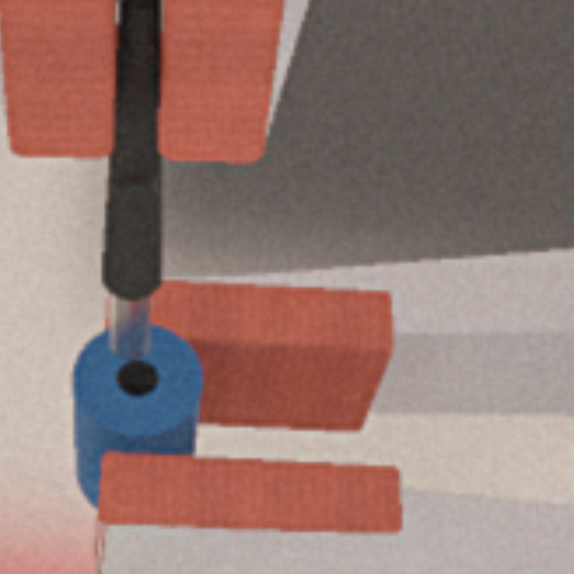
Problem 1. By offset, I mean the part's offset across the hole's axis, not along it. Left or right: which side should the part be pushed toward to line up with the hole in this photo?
right
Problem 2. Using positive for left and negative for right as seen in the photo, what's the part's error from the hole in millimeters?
+1.1 mm
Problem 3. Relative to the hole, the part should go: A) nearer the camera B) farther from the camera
A
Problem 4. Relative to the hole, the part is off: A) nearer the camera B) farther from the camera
B
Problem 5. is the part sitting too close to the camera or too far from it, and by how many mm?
too far from the camera, 1.0 mm
